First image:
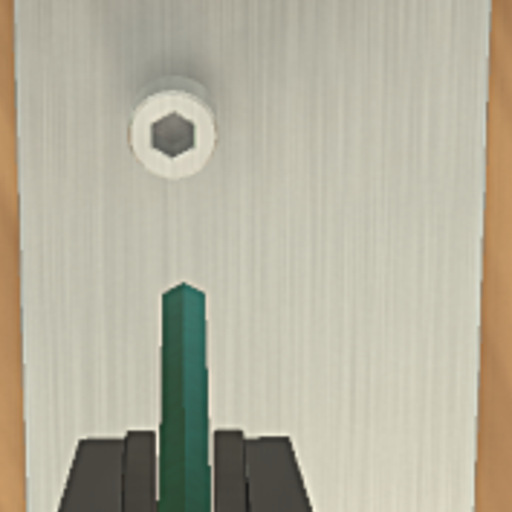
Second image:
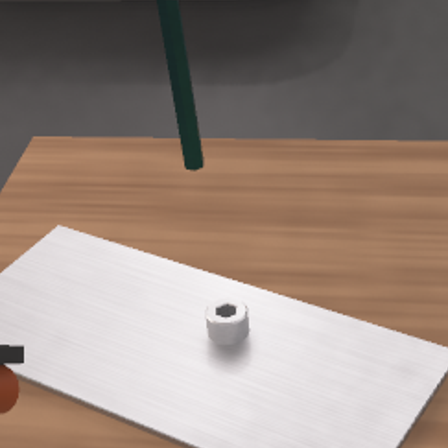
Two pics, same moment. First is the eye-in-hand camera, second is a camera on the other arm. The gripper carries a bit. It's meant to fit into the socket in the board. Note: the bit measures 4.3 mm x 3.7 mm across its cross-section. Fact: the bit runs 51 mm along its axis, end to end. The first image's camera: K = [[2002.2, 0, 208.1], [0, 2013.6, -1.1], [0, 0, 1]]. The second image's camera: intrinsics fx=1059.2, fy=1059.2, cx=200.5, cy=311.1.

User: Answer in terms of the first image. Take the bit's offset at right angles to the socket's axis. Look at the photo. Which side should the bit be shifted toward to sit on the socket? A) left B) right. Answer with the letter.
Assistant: A

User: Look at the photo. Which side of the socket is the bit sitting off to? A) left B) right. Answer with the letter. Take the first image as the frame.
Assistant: B

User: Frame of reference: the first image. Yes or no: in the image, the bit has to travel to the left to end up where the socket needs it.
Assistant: Yes

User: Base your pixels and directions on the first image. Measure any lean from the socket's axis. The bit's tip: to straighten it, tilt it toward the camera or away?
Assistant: Away, by 3°.

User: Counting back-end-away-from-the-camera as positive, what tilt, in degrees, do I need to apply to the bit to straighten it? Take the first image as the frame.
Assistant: -3 degrees

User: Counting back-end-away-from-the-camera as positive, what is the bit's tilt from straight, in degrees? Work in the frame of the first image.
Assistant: 3 degrees

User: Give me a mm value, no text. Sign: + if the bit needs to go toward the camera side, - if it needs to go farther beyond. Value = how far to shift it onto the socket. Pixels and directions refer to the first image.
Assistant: 3.2

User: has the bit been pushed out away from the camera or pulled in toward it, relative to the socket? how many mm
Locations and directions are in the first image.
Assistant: pushed out away from the camera, 3.2 mm
